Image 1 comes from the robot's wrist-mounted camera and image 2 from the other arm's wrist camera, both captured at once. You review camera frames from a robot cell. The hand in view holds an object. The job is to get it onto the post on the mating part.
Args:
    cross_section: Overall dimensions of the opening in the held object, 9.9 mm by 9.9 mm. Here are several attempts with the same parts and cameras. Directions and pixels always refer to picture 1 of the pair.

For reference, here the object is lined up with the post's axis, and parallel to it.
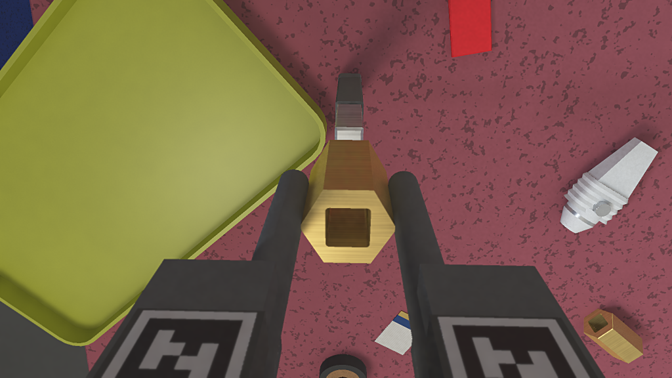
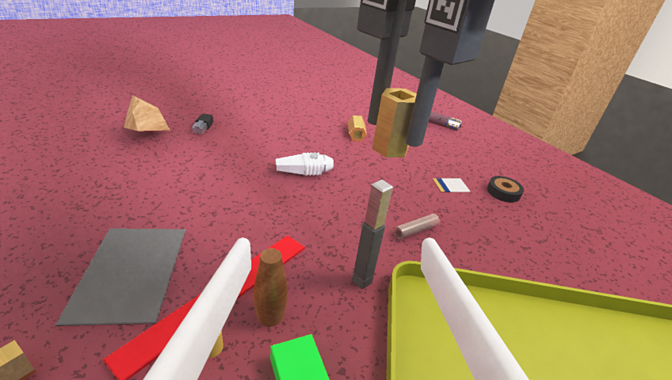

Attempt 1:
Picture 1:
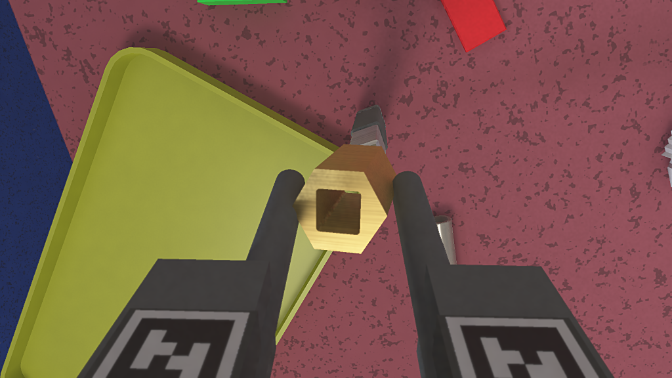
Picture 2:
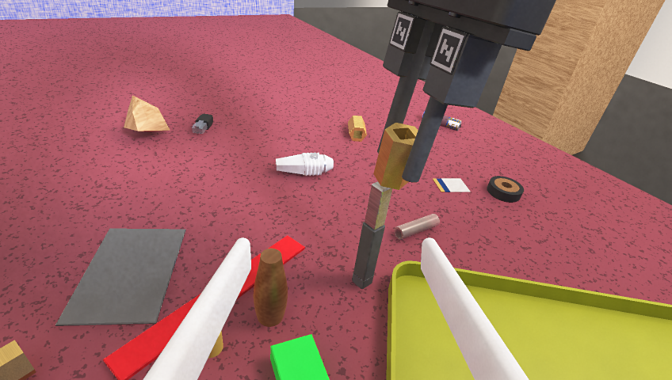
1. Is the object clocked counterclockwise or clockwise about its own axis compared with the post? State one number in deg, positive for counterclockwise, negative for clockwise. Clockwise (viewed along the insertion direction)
-21

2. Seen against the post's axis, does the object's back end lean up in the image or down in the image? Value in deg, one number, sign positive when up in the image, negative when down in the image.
1

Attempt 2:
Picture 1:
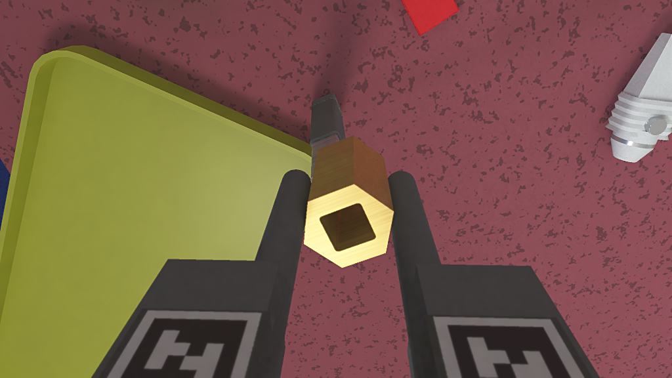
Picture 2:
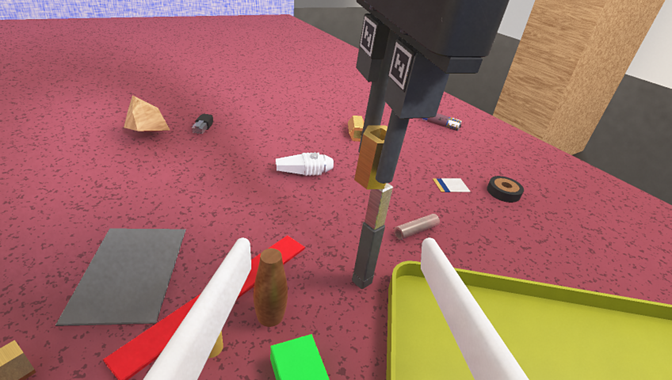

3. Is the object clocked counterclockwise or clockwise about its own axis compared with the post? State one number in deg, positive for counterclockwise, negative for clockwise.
1

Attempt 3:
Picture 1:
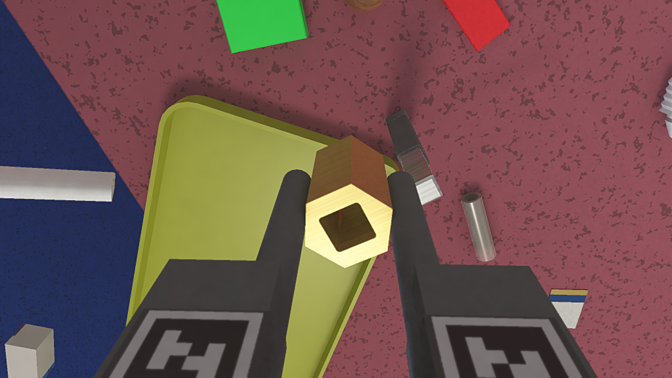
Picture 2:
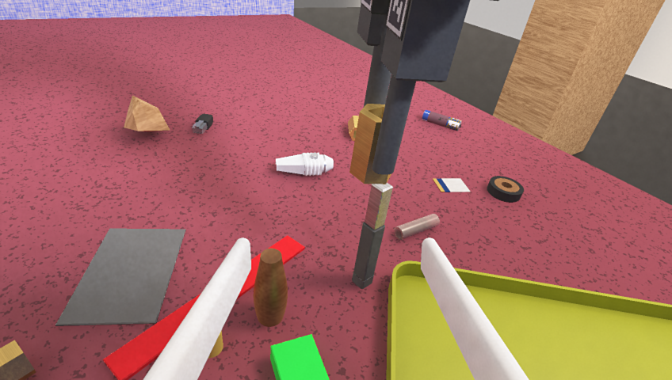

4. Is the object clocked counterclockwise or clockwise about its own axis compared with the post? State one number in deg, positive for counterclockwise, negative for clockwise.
-3

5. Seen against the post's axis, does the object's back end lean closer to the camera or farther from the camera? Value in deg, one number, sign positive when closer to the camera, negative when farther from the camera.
0
